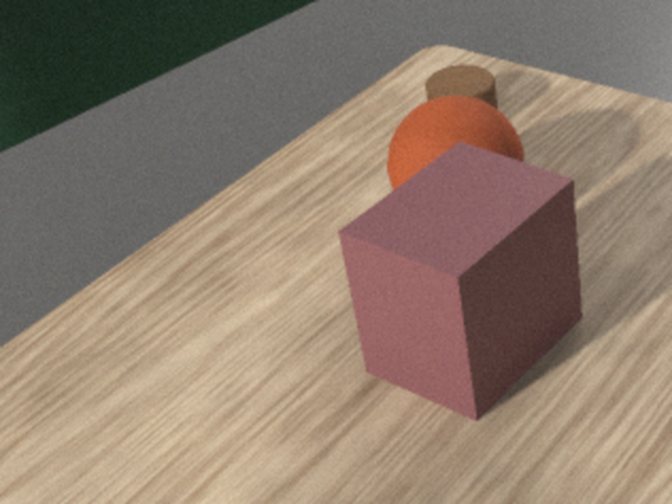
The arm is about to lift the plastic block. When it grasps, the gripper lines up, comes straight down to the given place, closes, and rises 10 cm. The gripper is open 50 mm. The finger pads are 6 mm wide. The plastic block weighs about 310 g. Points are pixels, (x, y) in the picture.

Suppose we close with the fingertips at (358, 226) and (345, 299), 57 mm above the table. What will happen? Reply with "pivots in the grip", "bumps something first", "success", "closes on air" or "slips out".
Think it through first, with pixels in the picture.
Way in: clear.
The fingers overlap it by 17 mm from their tips.
They meet a corner or a slope.
That's too steep for friction to hold.
Answer: slips out
